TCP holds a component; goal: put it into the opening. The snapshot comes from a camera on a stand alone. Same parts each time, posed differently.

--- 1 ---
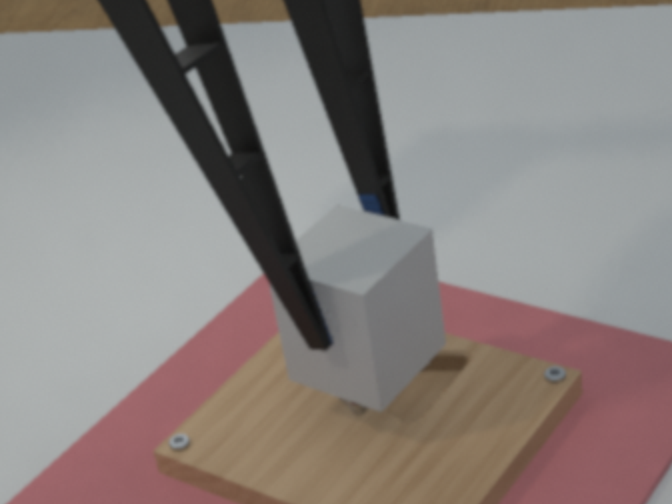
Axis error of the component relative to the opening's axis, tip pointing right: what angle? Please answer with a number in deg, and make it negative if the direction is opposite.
0
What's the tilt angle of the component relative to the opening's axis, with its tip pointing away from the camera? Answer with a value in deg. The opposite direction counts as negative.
0
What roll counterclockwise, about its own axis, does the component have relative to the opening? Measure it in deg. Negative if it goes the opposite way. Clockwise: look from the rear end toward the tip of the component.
-1
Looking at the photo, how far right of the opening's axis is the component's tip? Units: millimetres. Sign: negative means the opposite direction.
-13.6
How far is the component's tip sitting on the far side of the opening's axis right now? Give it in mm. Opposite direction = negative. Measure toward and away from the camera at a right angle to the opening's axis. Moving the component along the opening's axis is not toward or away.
-6.4
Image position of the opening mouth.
[419, 380]
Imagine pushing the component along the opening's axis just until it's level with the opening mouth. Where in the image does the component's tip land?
[374, 401]

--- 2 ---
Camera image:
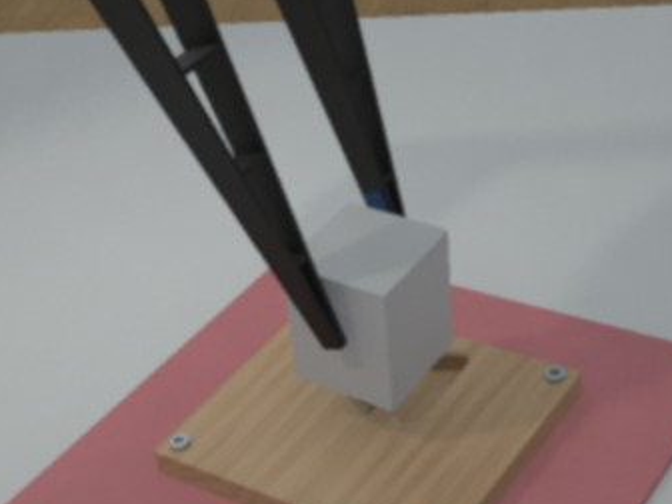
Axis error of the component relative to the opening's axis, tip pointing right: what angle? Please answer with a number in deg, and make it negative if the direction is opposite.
-3
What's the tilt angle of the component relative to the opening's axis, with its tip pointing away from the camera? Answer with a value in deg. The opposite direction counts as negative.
+2
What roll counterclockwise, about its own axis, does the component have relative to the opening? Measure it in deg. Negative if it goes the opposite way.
+1
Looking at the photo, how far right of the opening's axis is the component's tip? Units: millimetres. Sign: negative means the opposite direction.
-11.9
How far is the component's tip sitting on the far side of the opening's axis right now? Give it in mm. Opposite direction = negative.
-6.3
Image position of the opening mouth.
[419, 380]
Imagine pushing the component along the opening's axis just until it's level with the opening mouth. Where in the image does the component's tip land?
[379, 400]

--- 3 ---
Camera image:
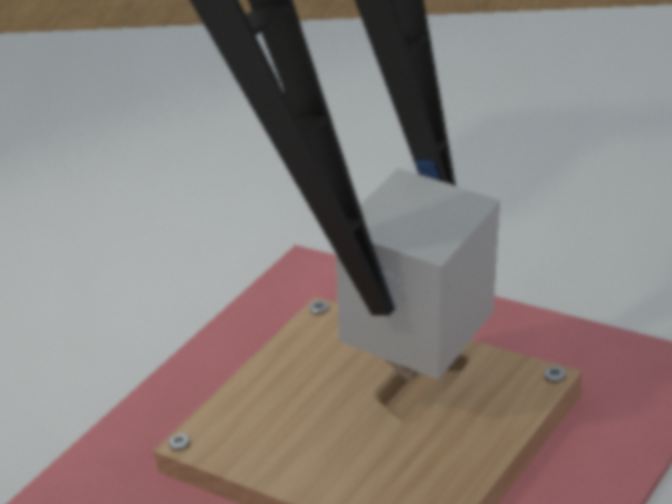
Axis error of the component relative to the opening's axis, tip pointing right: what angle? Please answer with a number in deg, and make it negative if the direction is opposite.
-6
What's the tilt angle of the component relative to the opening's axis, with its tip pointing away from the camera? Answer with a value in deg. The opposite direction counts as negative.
+4
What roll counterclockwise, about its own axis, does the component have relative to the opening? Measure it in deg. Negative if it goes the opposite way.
+2
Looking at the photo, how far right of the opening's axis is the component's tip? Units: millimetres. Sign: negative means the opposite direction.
+0.6
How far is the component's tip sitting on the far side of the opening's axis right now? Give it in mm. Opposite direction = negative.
-0.1
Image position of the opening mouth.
[419, 380]
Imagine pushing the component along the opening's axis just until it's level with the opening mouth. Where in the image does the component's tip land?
[421, 380]
